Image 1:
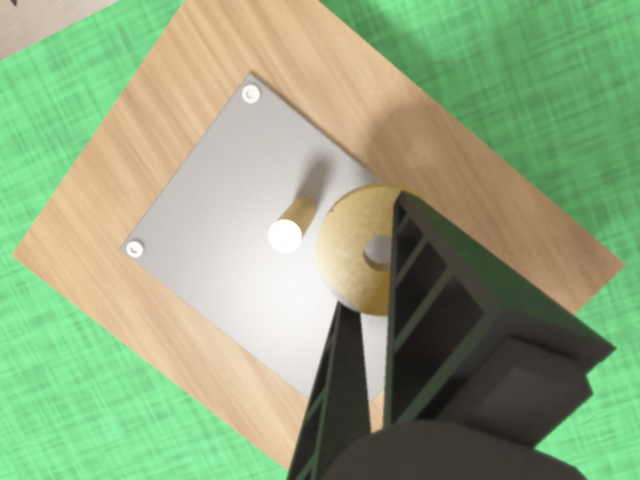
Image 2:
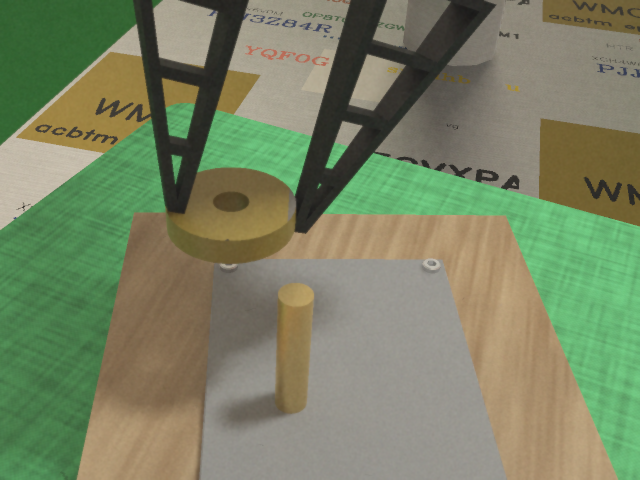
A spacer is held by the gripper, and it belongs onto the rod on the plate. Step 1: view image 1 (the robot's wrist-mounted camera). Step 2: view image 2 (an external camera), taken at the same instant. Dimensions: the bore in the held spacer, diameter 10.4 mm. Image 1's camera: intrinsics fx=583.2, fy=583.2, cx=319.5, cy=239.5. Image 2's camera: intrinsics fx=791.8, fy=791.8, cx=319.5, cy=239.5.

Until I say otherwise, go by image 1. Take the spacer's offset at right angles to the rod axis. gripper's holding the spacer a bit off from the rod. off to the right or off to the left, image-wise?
to the right
